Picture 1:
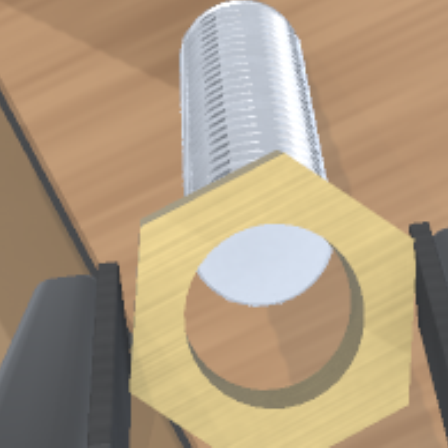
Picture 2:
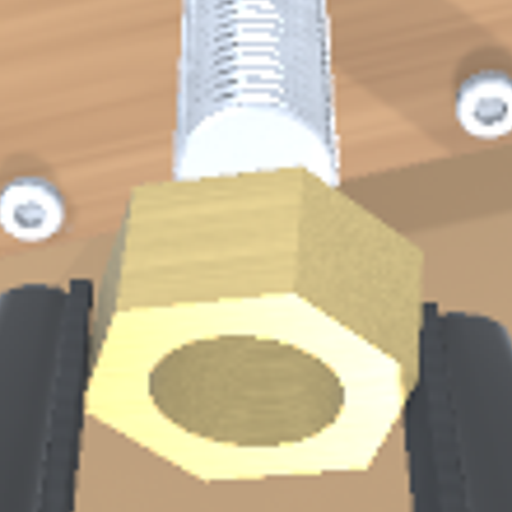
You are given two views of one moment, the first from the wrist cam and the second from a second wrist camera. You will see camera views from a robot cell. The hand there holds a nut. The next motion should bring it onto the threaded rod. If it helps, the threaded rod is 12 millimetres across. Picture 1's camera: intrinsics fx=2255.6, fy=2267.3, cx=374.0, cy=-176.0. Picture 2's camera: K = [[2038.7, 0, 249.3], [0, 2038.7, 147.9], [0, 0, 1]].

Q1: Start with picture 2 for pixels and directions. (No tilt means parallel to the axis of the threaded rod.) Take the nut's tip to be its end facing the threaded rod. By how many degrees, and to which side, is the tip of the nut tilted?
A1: 4° to the right

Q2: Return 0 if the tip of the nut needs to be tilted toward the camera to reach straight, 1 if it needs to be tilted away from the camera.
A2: 1

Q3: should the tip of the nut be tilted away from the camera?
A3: yes
